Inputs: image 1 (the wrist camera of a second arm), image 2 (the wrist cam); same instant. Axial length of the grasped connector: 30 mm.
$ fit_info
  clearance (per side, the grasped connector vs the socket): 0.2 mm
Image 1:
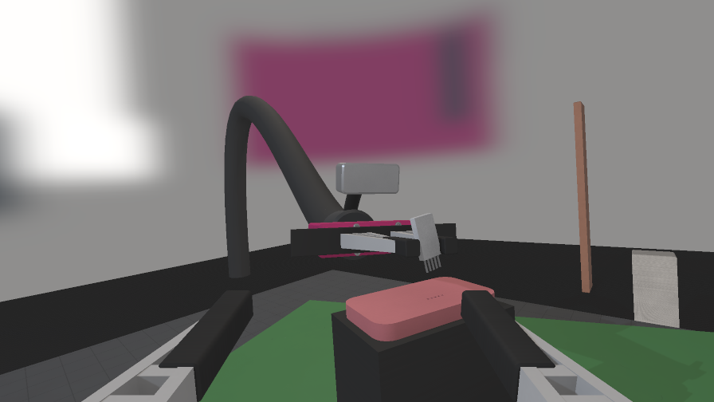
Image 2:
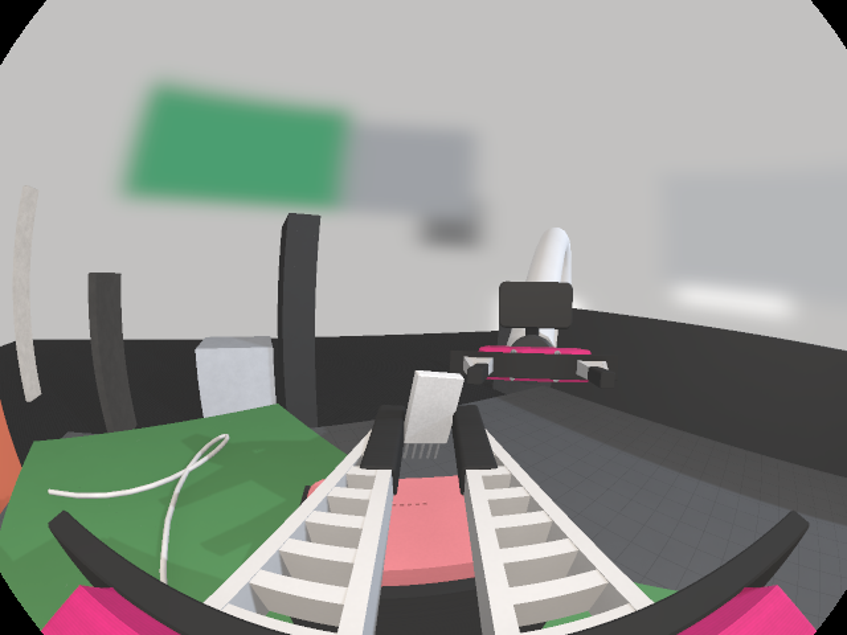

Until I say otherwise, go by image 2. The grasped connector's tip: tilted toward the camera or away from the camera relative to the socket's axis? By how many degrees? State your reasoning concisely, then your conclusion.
If it were straight, the grasped connector would be seen about 58° from end-on
It's seen about 54° from end-on
Its upper end leans 58 - 54 = 4° toward the camera, so its tip points away from the camera
=> Away, 4 degrees
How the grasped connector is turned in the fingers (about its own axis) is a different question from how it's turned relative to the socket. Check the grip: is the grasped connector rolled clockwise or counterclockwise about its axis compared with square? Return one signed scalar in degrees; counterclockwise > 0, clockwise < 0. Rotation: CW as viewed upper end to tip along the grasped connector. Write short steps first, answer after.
Across its tip, its midline runs from [403, 457] to [435, 457]
Square in the fingers, that would run from [402, 454] to [436, 460]
So it's rolled about 17° counterclockwise
=> 17
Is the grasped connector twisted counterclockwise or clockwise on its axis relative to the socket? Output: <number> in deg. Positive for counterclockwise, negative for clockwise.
7
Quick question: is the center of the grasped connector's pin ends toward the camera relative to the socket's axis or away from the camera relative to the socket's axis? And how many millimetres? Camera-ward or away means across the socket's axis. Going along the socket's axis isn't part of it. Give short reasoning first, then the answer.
Image 2: tip at [419, 457], socket at [409, 504]
Image 1: tip at [433, 269], socket at [435, 296]
Let g be the gap along the axis, d the offset away from image 2's camera, and s the offset to the right in image 2
s ≈ 2.6 mm
In image 2 it looks 15.3 mm out along the axis: 0.76 g + 0.65 d - 0.01 s = 15.3
In image 1 it looks 13.9 mm out along the axis: 0.95 g - 0.28 d - 0.17 s = 13.9
Solving: g = 16.4 mm, d = 4.4 mm
=> Away, 4.4 mm
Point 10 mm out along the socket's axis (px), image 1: [434, 278]
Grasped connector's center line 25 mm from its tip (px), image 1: [423, 223]
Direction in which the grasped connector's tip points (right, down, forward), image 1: [0.23, 0.97, -0.01]
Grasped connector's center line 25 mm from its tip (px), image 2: [436, 388]
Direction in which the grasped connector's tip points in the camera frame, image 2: [-0.20, 0.96, 0.19]
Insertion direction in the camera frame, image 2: [-0.06, 0.99, 0.11]
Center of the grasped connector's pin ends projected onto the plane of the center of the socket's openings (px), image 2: [417, 496]
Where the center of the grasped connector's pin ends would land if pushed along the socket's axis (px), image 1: [435, 300]
